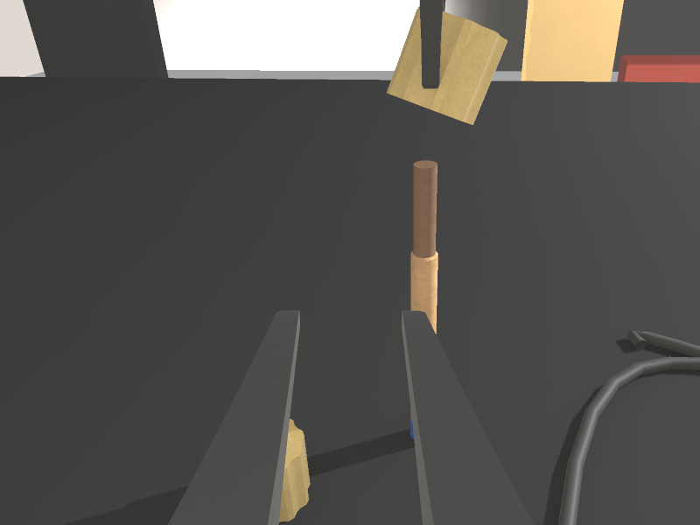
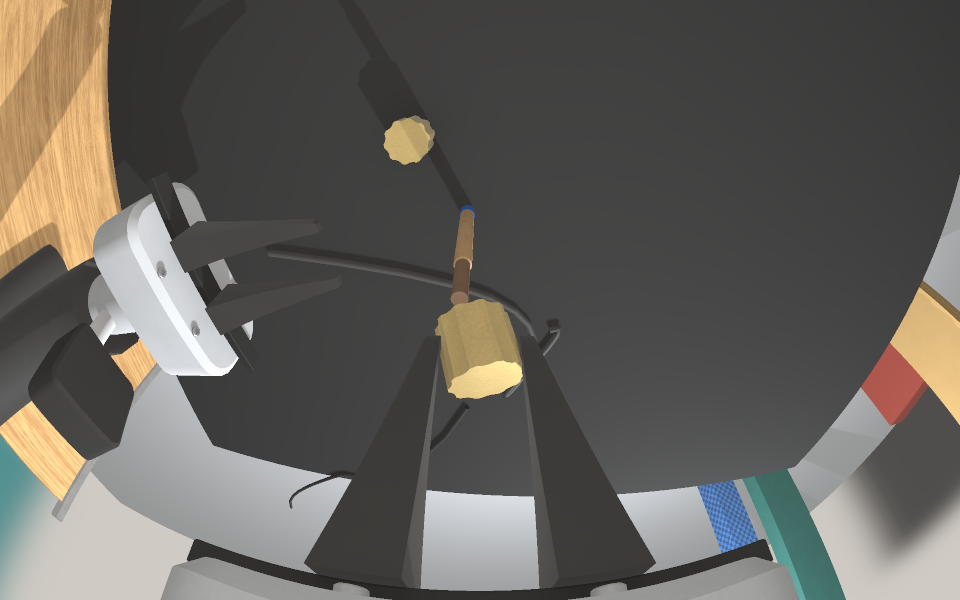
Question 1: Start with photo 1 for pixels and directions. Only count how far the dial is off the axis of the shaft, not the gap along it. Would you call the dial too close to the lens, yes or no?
No

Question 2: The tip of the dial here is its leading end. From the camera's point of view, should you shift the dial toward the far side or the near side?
The near side

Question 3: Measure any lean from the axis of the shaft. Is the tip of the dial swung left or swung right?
It's swung left.

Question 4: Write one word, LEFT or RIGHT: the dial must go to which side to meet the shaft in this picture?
LEFT

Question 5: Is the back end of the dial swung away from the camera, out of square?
Yes
